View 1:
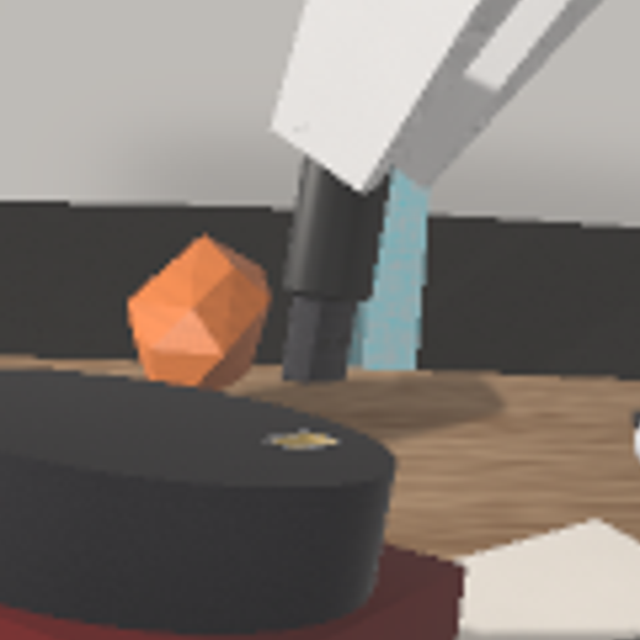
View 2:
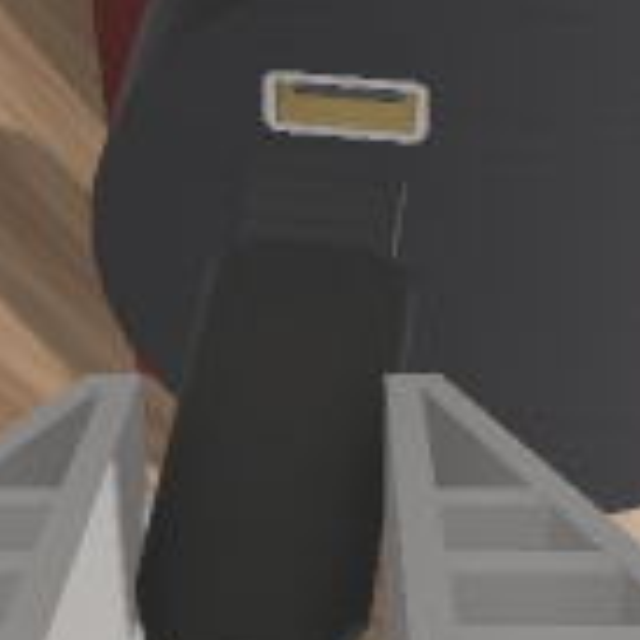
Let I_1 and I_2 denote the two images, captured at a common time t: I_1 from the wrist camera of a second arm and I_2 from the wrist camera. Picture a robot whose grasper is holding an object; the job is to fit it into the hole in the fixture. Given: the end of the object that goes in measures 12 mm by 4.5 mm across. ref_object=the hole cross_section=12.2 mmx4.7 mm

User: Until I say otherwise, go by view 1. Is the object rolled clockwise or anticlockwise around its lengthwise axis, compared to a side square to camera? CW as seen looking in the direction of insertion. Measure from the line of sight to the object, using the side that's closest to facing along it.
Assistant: Clockwise
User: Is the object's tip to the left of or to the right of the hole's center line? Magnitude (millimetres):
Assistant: 0 mm
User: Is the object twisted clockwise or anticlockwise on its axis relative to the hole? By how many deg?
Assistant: 0.0°
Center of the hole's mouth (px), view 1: (302, 440)
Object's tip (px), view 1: (313, 380)
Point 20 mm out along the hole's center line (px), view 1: (325, 302)
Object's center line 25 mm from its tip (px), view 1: (342, 205)
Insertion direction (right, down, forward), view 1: [-0.15, 0.97, 0.19]
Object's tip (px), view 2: (331, 177)
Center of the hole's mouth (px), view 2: (345, 107)
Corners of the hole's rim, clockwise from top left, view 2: (274, 79), (418, 91), (415, 134), (275, 122)
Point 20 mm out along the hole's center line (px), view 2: (315, 274)
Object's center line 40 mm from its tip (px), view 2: (258, 570)
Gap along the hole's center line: 9 mm
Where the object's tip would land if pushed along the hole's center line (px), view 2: (344, 107)
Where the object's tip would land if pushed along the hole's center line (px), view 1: (303, 440)
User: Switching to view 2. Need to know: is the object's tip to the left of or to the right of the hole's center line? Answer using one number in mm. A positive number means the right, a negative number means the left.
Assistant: 0
